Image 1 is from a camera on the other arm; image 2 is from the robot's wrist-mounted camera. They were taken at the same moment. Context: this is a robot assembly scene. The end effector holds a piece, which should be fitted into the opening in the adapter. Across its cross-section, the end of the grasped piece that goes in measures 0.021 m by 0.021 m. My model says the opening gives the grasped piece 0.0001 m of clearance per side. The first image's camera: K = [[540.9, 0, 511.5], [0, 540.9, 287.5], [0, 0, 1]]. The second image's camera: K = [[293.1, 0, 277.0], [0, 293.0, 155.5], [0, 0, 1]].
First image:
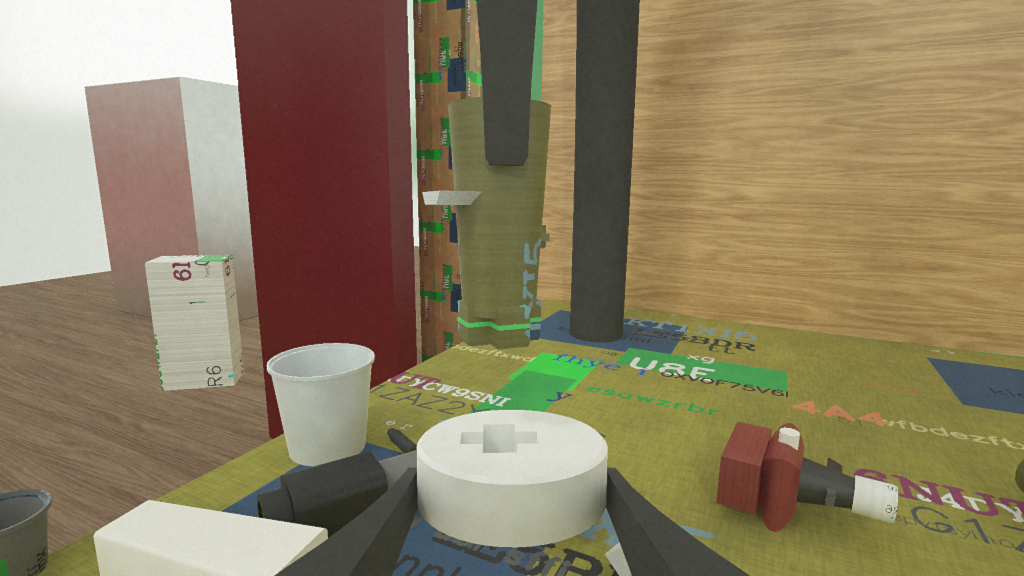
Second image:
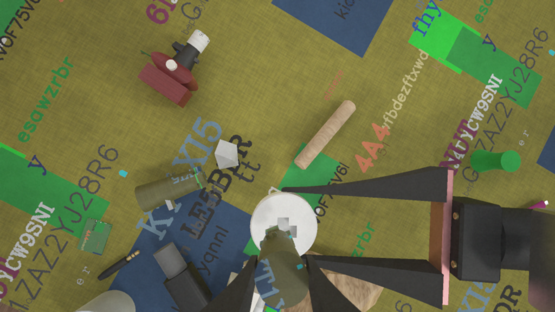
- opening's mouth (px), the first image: (499, 437)
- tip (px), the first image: (499, 339)
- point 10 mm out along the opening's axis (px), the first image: (499, 401)
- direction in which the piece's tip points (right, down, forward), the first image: [-0.01, 0.99, 0.15]
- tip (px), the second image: (277, 241)
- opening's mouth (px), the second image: (282, 231)
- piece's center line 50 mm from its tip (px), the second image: (280, 269)
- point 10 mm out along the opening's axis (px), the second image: (282, 234)
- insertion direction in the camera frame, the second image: [0.02, 0.01, 1.00]
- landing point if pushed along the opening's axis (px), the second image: (277, 231)
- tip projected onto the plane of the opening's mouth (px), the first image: (499, 432)
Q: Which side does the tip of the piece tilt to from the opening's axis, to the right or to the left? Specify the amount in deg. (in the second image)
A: left, 3.3 degrees
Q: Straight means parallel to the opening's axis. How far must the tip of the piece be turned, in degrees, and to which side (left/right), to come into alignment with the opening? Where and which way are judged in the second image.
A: 3.3 degrees, right
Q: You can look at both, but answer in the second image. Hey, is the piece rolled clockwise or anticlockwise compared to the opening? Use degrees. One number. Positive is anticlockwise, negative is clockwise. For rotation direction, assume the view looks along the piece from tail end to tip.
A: 21.2
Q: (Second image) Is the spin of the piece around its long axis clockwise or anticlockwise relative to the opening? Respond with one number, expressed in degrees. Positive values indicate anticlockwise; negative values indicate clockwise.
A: 21.2
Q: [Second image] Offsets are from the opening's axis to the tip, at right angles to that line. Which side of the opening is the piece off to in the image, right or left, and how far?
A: Left, 4.0 mm
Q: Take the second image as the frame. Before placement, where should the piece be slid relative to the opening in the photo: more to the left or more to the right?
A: It should be slid more to the right.
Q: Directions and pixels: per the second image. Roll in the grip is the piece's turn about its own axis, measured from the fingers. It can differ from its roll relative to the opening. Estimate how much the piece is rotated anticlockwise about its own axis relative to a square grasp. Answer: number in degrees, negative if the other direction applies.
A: 21.2
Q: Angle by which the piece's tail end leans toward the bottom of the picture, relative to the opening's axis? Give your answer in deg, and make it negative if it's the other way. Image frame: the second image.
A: -0.1
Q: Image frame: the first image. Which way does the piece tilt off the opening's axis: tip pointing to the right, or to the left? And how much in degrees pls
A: left, 0.2 degrees
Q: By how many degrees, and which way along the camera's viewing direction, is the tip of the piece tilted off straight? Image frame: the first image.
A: 3.3° away from the camera
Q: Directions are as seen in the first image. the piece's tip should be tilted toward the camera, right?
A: yes
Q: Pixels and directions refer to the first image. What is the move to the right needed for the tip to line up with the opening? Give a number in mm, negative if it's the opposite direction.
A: 0.1
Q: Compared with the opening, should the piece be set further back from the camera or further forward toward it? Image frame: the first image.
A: Further forward
